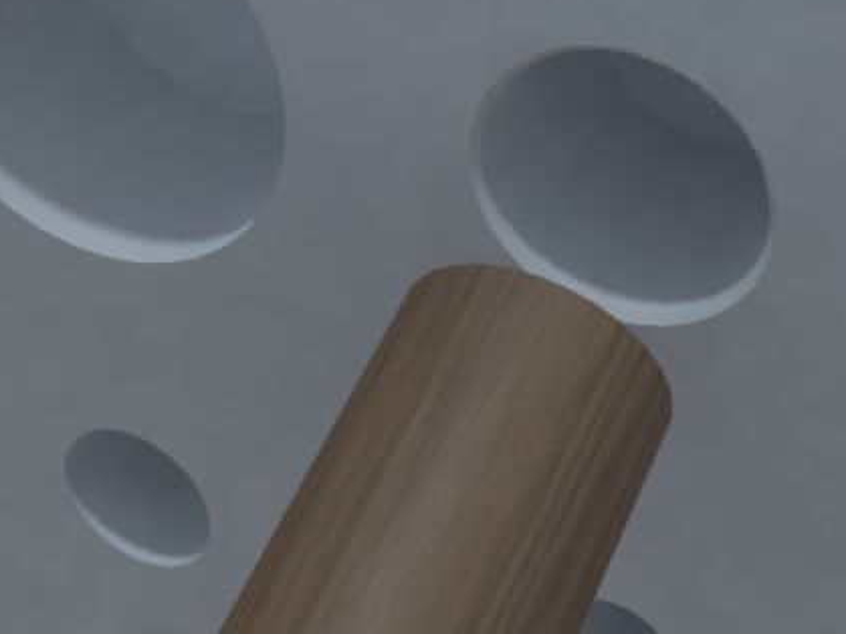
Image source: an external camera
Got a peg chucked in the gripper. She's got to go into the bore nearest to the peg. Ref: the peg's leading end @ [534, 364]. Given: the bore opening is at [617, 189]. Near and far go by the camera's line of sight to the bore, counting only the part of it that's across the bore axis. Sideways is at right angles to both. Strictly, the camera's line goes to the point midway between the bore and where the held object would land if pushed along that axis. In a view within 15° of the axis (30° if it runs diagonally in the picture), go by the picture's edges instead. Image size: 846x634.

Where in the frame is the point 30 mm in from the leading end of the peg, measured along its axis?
[419, 598]
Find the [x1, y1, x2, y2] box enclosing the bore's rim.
[477, 54, 766, 317]
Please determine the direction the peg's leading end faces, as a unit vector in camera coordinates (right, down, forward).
[0.42, -0.66, 0.62]
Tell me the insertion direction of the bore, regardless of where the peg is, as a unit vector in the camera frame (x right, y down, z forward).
[0.44, -0.46, 0.77]
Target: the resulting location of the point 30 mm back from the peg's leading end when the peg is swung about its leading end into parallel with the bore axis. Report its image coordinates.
[413, 547]
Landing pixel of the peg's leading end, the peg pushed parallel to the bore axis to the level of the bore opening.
[618, 236]
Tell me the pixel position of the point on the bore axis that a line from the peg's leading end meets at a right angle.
[532, 315]
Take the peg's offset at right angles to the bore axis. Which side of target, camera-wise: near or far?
Far.
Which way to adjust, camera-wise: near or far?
Near.
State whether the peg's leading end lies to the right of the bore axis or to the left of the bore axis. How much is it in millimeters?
right, 3.0 mm
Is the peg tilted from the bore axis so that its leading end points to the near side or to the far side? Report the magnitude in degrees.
near side, 13°
